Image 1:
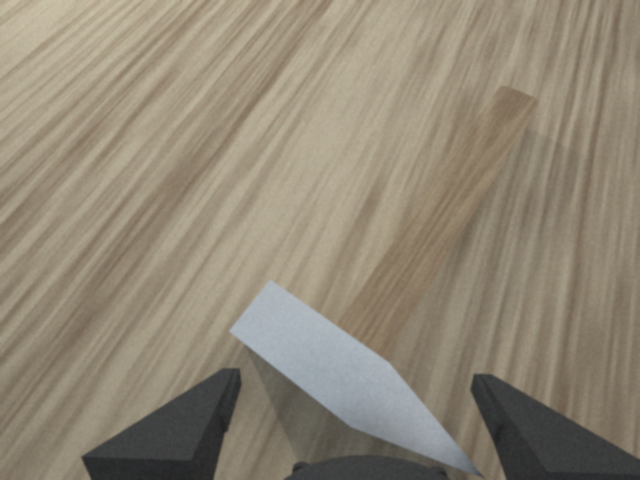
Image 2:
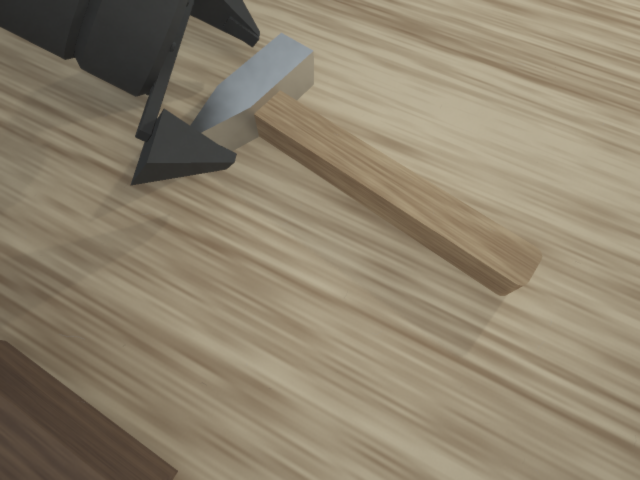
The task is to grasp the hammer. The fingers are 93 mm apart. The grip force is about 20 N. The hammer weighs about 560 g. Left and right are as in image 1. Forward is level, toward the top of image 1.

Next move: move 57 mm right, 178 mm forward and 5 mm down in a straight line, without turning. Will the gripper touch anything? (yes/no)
yes
